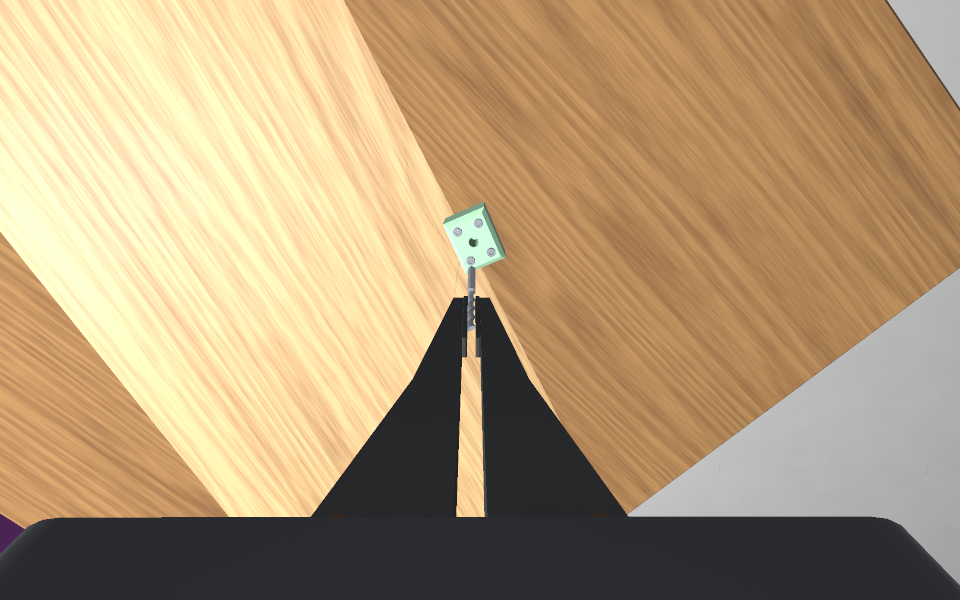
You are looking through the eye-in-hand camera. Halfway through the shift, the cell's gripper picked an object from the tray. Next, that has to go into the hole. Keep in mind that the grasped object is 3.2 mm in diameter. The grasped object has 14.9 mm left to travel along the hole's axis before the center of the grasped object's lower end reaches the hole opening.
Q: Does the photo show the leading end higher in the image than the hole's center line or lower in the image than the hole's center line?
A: Lower

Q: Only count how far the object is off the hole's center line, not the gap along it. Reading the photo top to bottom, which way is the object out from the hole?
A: Toward the bottom

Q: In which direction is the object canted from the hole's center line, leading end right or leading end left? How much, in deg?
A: 1° left

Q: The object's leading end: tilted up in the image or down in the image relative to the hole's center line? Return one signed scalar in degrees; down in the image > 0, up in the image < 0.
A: -3

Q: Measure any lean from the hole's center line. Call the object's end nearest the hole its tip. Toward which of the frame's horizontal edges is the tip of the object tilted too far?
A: Toward the top edge

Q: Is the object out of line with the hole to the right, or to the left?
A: left

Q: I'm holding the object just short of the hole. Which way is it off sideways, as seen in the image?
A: Left.
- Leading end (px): (471, 269)
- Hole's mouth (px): (473, 242)
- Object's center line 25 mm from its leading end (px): (471, 290)
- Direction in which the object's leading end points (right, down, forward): [-0.01, -0.37, 0.93]
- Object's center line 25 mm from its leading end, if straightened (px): (470, 287)
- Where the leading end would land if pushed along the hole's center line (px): (472, 260)
